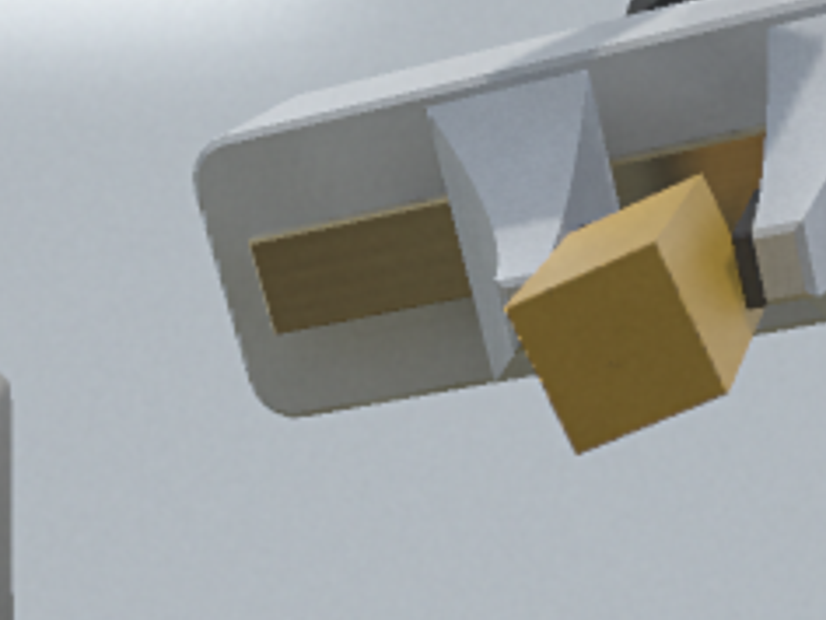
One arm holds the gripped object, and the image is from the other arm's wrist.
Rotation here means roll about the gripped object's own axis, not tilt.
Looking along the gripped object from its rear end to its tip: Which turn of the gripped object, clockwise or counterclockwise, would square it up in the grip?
counterclockwise

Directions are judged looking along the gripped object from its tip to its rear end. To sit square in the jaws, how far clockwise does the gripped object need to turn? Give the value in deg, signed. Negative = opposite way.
13

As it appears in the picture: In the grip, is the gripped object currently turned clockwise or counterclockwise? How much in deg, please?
13° counterclockwise

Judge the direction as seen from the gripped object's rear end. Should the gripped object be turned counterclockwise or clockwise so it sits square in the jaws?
counterclockwise

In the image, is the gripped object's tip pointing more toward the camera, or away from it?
toward
